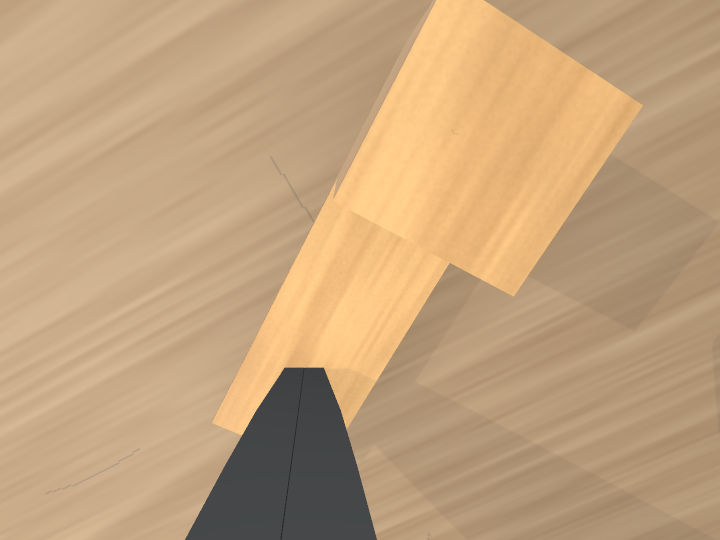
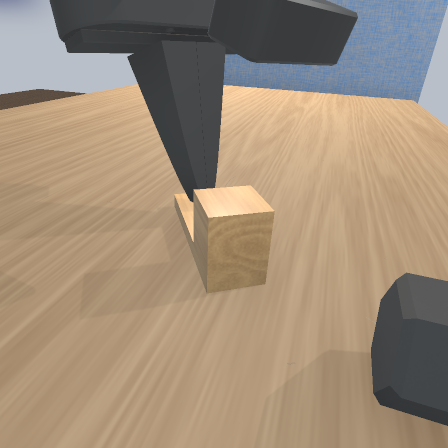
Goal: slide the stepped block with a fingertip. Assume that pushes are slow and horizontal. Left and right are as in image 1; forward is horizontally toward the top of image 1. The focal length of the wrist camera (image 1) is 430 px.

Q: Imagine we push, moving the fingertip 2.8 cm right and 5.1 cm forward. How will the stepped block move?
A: It slides along with almost no turn.

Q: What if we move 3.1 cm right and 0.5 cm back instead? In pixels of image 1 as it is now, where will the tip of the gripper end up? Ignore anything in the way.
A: (426, 399)

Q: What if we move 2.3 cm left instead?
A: (213, 386)

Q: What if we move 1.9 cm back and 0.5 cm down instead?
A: (310, 433)
